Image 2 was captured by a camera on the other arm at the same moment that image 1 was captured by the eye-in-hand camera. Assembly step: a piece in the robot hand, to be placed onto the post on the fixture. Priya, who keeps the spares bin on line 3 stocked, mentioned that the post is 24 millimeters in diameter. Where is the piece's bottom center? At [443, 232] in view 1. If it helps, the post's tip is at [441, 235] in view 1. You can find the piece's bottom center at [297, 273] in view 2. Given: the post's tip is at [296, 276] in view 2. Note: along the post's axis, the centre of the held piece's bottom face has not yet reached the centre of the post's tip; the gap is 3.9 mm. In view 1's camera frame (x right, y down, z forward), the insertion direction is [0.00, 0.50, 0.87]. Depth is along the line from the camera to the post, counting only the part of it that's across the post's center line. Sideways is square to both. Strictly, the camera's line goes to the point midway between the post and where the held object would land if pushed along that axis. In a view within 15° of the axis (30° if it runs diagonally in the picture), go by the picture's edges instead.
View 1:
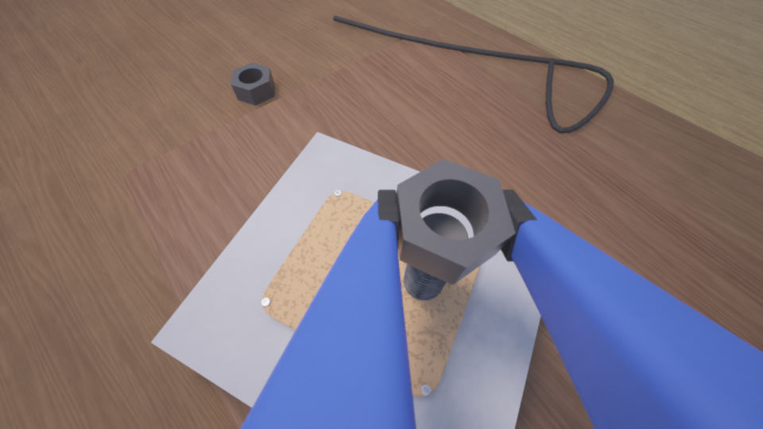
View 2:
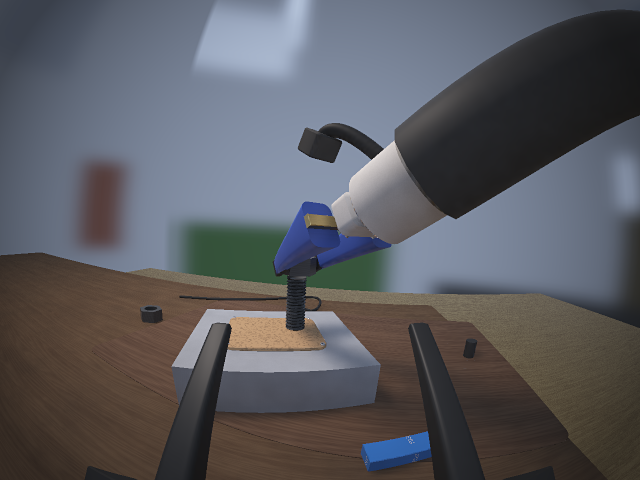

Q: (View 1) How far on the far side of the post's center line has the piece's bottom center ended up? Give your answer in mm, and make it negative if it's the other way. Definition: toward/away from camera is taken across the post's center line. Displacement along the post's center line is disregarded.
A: 0

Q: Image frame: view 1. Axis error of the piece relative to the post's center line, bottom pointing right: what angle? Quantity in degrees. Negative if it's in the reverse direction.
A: -1

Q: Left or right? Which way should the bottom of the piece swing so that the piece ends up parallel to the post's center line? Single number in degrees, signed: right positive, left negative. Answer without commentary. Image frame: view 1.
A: 1
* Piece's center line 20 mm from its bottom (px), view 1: [453, 208]
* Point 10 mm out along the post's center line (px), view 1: [445, 224]
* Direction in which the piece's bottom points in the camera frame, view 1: [-0.01, 0.49, 0.87]
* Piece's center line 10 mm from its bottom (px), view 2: [297, 265]
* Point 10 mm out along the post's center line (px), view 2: [297, 268]
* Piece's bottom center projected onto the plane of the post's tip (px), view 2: [297, 276]
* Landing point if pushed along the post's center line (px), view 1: [441, 236]

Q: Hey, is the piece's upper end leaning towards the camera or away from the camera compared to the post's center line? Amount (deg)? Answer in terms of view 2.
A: 0°
